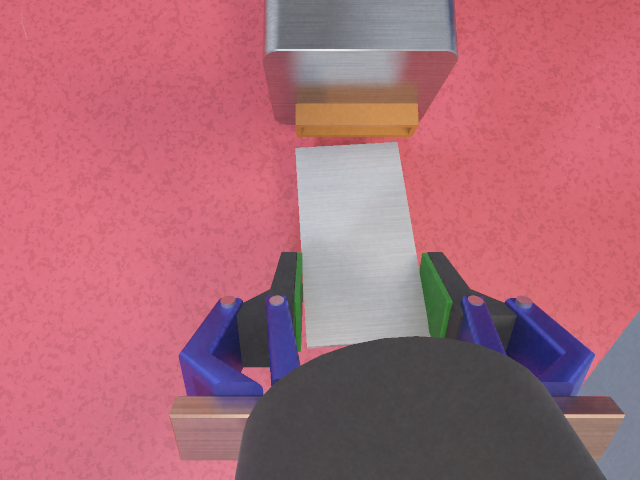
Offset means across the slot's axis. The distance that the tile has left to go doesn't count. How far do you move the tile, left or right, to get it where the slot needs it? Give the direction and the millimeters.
4 mm right

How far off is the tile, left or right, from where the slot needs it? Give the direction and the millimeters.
4 mm left

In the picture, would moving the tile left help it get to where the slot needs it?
No

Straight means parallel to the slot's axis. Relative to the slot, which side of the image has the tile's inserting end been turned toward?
Left

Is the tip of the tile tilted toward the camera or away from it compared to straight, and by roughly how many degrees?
Away from the camera, 11.1°

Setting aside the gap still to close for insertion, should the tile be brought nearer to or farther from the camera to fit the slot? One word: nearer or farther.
nearer

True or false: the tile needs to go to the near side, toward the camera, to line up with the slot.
True

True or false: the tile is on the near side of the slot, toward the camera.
False
